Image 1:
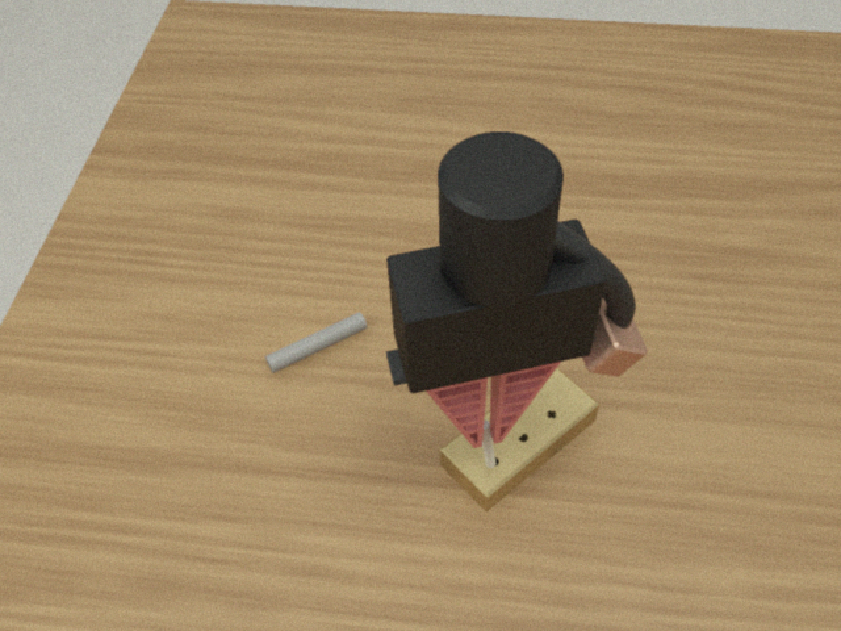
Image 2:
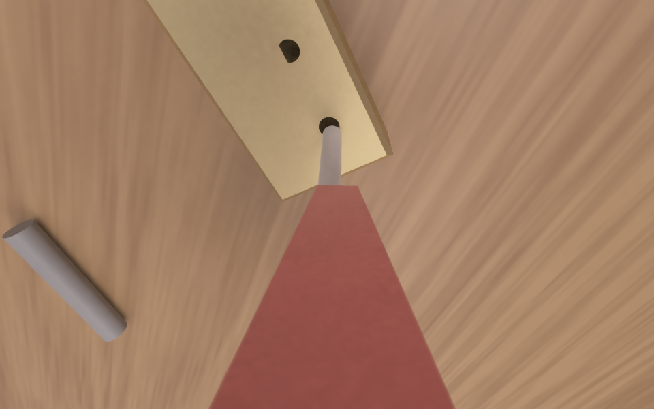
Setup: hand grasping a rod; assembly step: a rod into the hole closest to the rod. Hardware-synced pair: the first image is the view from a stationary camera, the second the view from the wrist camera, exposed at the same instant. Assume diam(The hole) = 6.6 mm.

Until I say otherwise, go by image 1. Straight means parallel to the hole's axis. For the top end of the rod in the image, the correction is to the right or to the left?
right

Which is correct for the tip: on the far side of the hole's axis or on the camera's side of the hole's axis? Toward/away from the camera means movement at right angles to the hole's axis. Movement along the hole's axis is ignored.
camera's side

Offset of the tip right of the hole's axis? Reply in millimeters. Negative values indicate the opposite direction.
-2

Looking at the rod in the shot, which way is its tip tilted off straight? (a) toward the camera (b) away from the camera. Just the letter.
b
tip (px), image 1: x=490, y=463
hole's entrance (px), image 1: x=493, y=461
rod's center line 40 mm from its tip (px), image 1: x=485, y=432
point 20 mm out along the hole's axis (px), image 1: x=495, y=445
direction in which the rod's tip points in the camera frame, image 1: [0.14, 0.58, 0.80]
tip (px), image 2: x=332, y=134
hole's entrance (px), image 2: x=329, y=126
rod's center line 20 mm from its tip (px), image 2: x=330, y=170
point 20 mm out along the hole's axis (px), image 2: x=326, y=155
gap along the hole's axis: 0 mm
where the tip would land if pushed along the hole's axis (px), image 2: x=332, y=133
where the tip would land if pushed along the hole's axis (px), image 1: x=490, y=463

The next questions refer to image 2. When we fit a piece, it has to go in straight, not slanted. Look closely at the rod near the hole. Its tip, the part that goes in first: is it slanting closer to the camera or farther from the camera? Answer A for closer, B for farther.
A

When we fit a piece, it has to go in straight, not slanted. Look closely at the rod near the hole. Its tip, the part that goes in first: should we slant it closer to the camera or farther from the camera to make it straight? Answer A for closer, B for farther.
B
